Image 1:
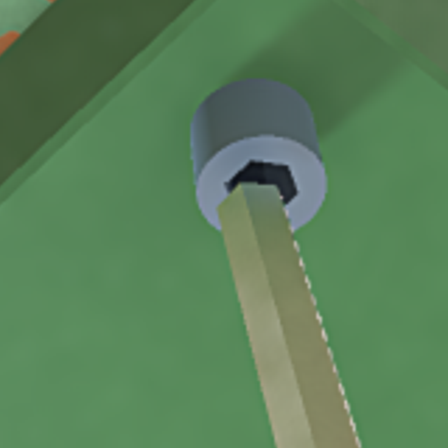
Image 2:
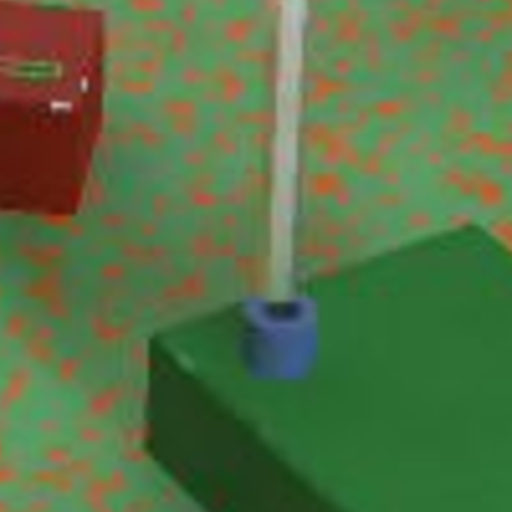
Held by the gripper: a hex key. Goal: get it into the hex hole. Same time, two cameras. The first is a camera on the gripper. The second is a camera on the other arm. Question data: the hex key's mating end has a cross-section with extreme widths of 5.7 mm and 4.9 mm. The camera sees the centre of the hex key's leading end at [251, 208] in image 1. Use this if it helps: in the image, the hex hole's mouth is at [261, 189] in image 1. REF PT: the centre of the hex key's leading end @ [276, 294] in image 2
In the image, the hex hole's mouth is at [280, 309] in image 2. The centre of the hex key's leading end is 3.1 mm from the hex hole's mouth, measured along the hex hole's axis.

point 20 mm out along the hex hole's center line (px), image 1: [291, 371]
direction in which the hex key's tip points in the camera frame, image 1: [-0.18, -0.44, 0.88]
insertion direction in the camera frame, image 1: [-0.11, -0.50, 0.86]
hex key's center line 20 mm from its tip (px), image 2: [282, 155]
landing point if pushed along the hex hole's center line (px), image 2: [274, 313]
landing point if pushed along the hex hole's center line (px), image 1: [247, 183]
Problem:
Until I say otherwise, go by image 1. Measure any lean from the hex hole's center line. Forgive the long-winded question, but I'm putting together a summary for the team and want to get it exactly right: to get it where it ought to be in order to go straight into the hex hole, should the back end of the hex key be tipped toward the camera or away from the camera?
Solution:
Away
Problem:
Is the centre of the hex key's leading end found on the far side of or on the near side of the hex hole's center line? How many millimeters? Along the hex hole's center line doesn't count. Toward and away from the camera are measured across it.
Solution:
near side, 0.8 mm
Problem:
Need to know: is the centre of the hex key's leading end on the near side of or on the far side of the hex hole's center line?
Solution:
near side
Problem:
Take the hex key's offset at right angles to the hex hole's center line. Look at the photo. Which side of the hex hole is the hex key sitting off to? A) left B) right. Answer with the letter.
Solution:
A
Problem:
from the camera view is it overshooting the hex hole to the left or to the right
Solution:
to the left
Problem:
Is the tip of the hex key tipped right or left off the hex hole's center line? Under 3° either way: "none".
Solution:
left
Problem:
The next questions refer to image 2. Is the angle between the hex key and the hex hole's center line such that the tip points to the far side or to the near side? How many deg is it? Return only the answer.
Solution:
near side, 4°
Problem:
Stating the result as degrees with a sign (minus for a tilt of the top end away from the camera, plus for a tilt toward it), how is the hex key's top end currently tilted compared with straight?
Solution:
-4°
